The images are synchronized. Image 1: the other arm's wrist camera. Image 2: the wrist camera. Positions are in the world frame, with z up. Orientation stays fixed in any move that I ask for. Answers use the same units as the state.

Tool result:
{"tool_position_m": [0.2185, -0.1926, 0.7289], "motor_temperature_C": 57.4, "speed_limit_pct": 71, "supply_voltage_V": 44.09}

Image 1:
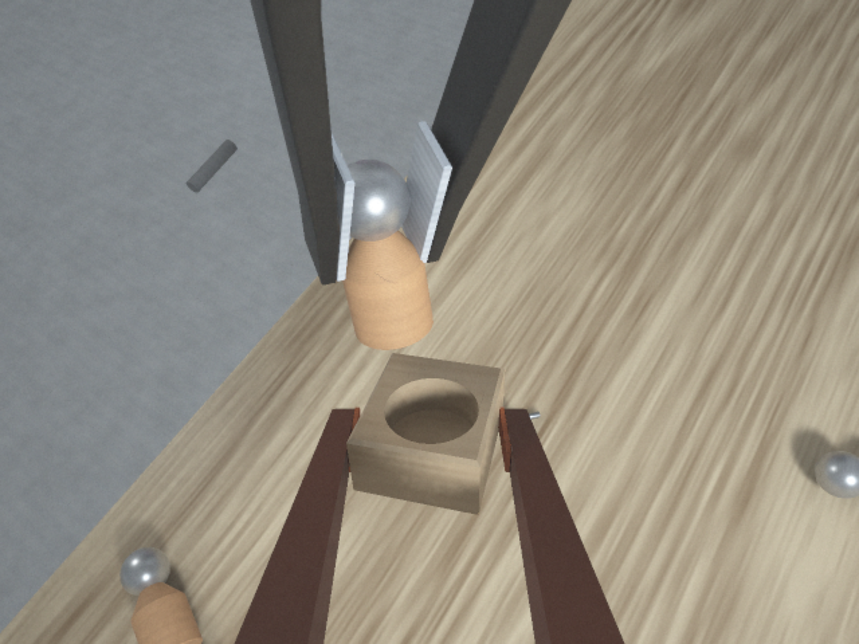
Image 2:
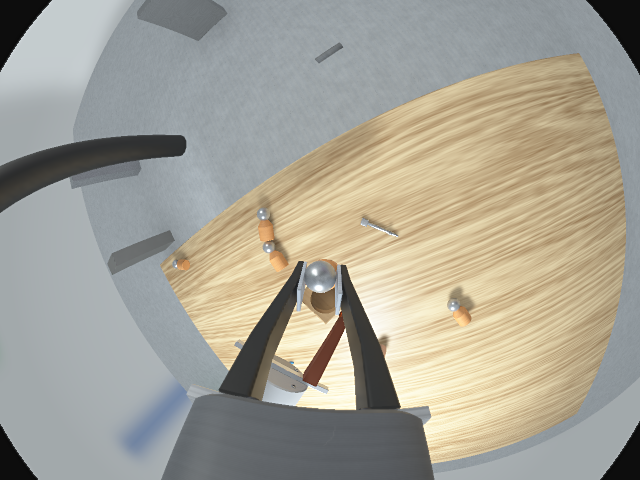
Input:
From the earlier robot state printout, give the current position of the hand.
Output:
[0.2185, -0.1926, 0.7289]
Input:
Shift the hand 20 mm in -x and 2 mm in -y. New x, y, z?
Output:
[0.1985, -0.1946, 0.7289]
